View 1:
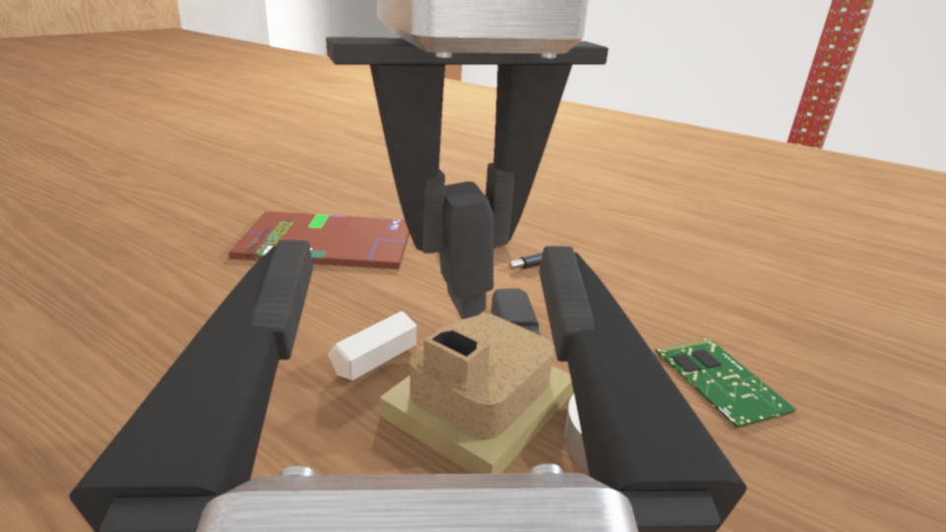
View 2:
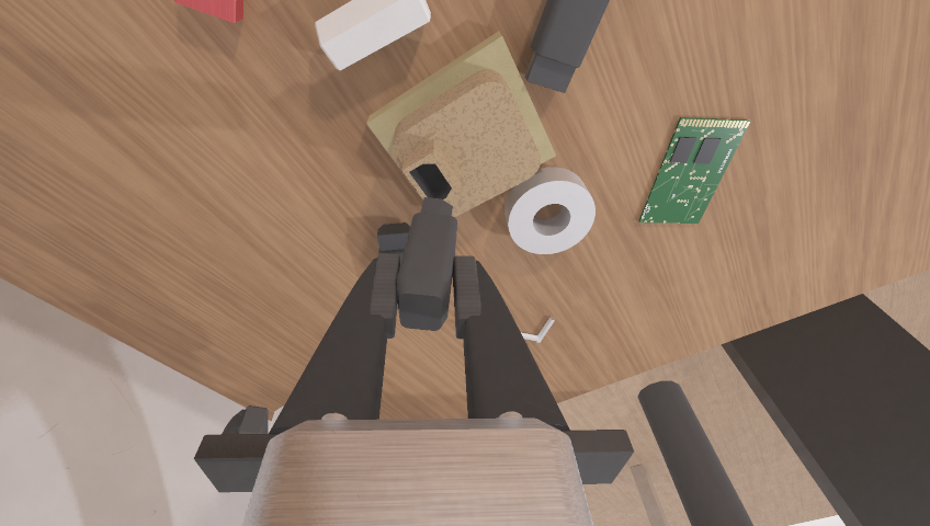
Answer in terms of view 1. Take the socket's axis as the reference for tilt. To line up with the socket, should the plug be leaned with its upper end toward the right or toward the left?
Its upper end should be leaned toward the right.
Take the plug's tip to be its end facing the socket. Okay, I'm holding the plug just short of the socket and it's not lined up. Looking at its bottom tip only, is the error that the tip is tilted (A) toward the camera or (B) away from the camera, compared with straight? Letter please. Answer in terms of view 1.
B
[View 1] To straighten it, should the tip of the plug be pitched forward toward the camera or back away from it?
The tip should be pitched forward toward the camera.
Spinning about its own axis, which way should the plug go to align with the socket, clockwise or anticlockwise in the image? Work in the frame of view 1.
It should go anticlockwise.
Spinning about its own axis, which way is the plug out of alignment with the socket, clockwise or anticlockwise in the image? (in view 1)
It's out clockwise.
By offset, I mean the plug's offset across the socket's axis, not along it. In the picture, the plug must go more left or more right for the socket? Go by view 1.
More left
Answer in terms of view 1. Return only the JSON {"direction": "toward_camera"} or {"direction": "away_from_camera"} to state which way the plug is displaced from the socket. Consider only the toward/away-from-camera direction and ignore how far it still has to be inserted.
{"direction": "toward_camera"}
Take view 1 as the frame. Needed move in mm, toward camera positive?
-3 mm
